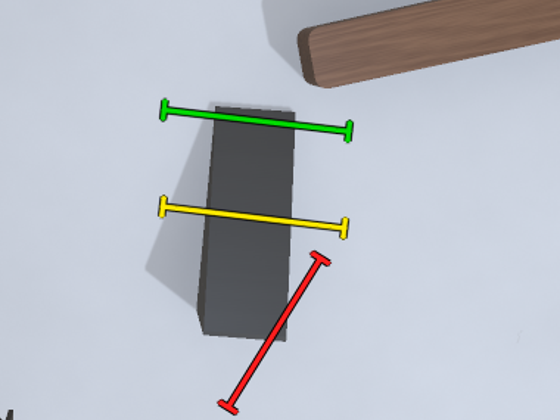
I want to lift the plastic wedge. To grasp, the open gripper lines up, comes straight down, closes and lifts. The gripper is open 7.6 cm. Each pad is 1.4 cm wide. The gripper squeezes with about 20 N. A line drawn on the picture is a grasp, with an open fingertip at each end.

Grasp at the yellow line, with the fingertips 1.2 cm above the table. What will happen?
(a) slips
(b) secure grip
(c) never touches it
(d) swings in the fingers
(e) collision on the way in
b
